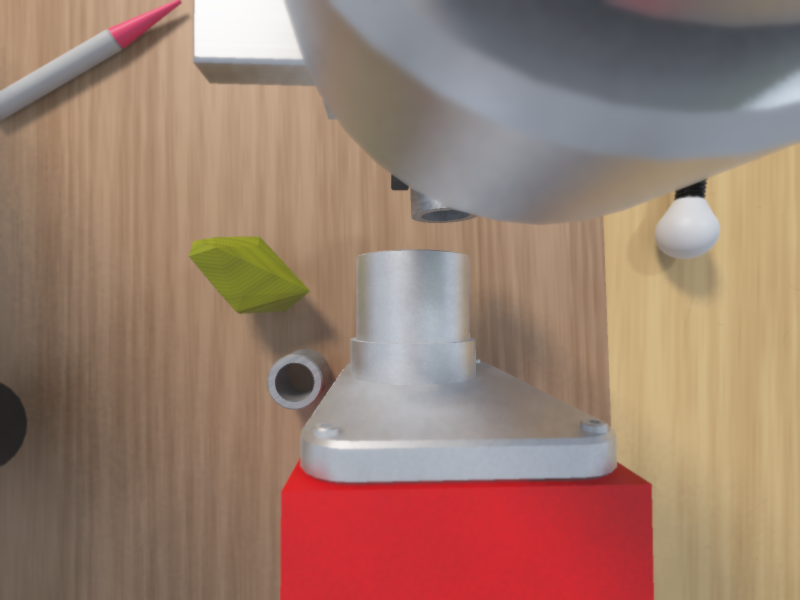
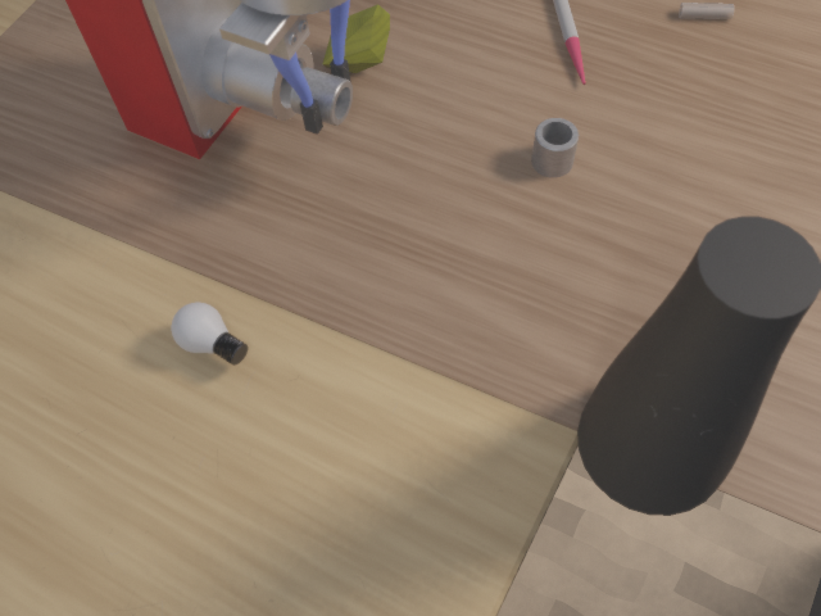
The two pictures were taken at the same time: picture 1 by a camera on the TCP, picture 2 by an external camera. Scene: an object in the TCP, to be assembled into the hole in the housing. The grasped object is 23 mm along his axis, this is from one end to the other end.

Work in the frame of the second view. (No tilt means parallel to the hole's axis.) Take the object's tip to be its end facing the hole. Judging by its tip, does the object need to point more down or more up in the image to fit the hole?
up
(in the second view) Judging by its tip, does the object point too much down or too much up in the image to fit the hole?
down
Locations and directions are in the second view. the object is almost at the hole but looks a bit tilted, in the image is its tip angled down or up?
its tip is angled down.
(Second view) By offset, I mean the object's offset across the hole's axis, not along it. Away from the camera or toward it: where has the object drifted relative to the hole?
Toward it
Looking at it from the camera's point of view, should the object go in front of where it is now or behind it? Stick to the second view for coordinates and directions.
behind
